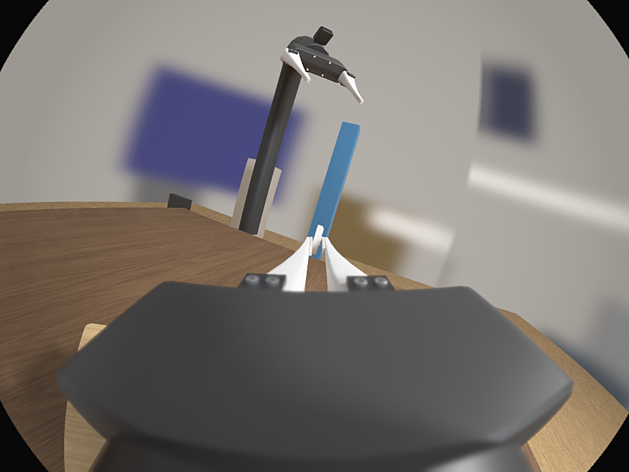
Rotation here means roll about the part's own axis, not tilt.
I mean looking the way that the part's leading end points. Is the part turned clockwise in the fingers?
Yes
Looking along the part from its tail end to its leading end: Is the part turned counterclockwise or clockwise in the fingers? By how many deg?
16 degrees clockwise
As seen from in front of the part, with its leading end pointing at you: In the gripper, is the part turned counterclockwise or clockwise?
Counterclockwise
